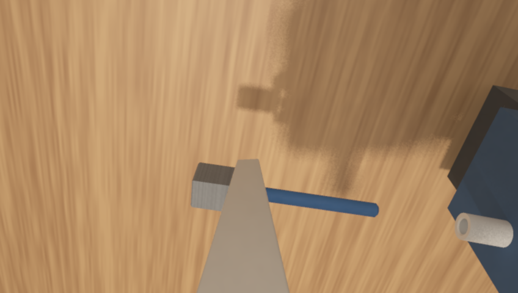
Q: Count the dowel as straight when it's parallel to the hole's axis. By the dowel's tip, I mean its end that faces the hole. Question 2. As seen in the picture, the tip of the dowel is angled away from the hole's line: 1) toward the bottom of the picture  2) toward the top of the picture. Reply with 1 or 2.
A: 2

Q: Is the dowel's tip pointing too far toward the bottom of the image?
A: No
